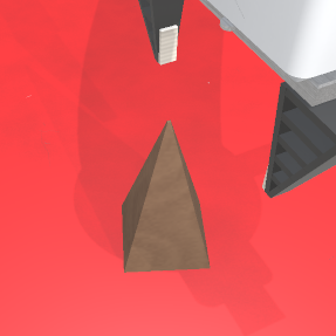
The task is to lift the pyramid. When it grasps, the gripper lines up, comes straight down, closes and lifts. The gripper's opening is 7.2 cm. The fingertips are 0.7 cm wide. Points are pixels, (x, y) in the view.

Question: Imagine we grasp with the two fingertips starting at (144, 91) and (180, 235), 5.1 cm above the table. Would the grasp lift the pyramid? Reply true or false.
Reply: true
